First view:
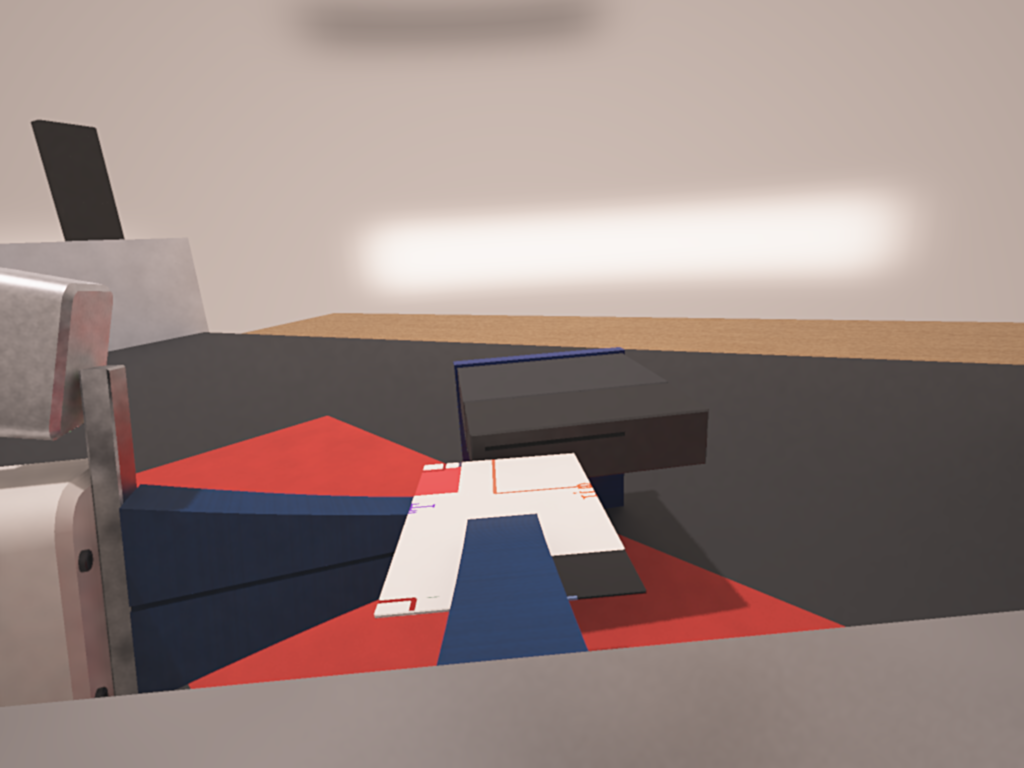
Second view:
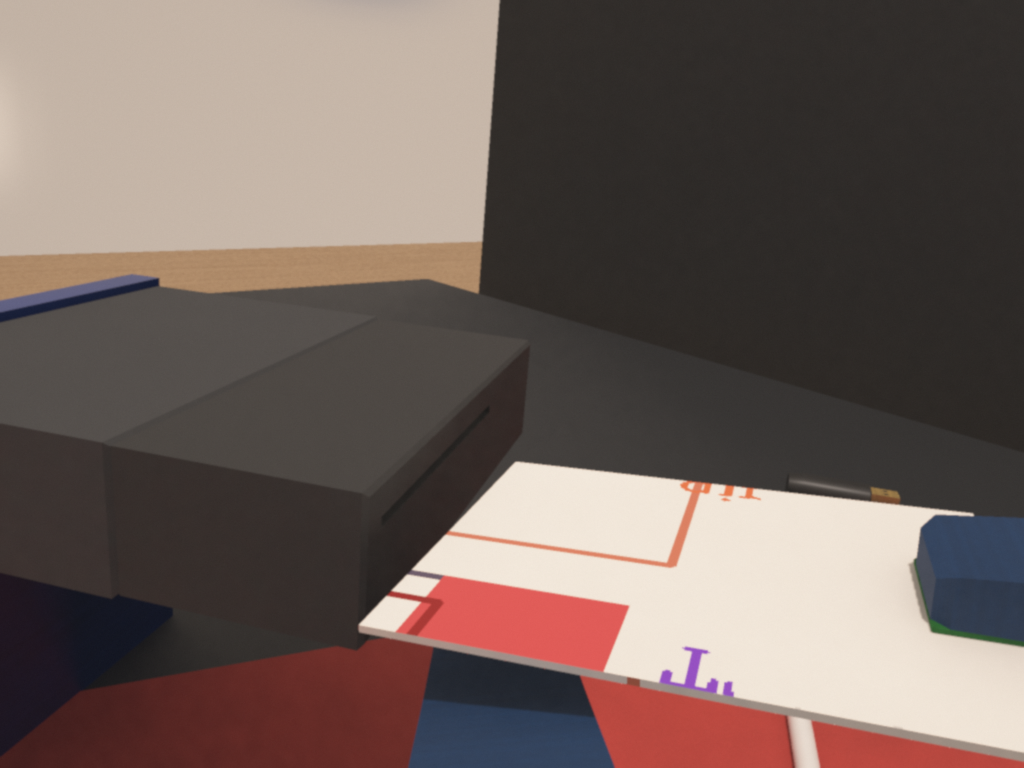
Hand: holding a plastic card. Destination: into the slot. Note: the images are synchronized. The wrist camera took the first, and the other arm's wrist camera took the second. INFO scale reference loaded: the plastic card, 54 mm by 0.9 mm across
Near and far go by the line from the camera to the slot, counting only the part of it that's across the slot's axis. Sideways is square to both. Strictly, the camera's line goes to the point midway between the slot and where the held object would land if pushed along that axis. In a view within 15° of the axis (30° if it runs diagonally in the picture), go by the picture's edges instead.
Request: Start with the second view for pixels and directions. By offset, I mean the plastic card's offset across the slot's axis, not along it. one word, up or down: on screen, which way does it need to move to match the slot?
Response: up

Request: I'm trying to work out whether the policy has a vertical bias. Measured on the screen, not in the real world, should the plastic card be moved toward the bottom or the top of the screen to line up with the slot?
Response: Top

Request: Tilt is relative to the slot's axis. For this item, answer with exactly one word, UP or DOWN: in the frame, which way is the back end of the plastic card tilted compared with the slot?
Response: UP

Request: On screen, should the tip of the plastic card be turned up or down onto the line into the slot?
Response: up

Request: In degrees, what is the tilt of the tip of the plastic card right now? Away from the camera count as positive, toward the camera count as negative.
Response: +7°

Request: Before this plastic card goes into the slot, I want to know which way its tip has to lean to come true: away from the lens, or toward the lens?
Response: Toward the lens

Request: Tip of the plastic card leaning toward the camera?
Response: No

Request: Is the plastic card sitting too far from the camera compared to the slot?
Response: No
